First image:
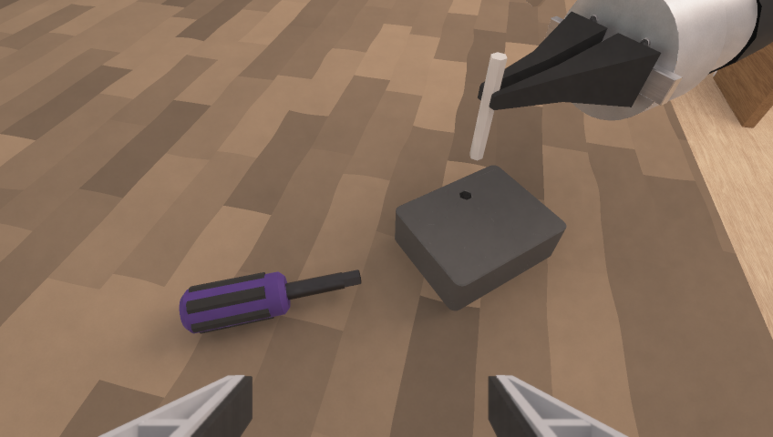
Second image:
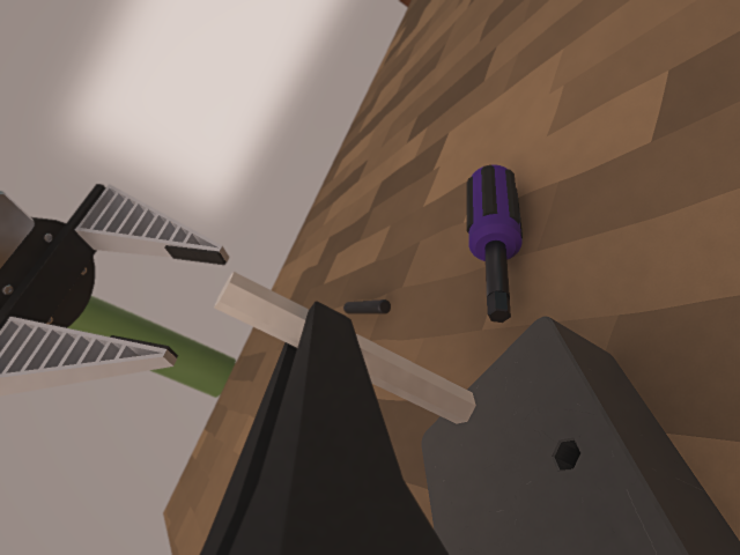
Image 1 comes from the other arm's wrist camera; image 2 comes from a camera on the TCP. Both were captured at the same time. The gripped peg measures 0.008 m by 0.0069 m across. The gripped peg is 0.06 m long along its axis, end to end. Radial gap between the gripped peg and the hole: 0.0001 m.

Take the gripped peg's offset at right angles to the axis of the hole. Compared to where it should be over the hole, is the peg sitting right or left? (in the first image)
right
